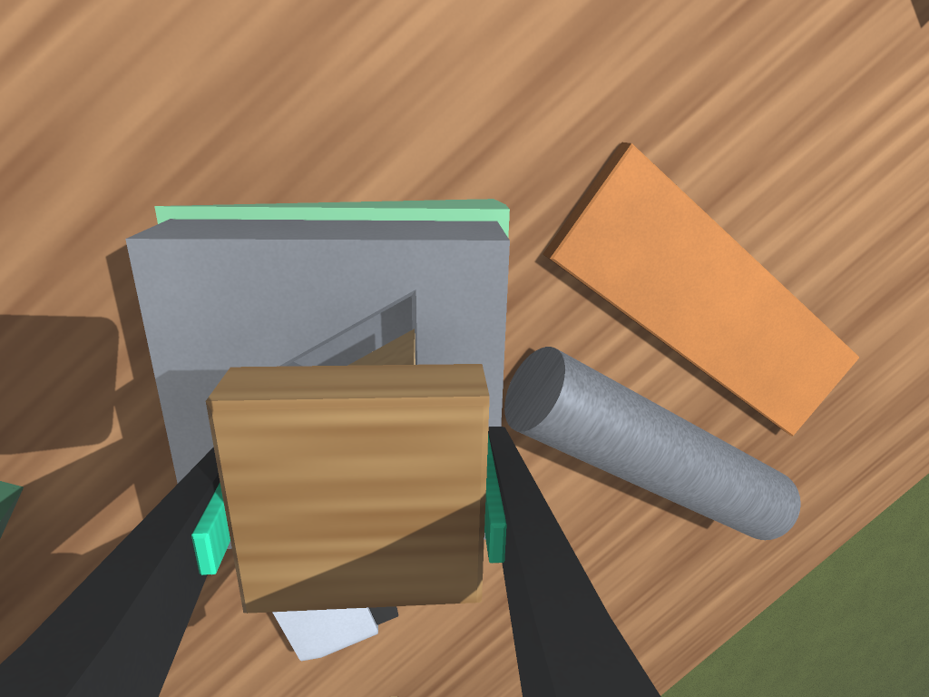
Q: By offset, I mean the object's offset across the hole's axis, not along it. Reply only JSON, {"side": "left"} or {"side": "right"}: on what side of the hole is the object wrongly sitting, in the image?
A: {"side": "right"}
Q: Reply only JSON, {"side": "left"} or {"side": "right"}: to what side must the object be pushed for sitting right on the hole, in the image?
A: {"side": "left"}
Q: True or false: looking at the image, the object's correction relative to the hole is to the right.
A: False
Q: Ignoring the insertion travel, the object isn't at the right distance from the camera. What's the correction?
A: Bring it closer to the camera.
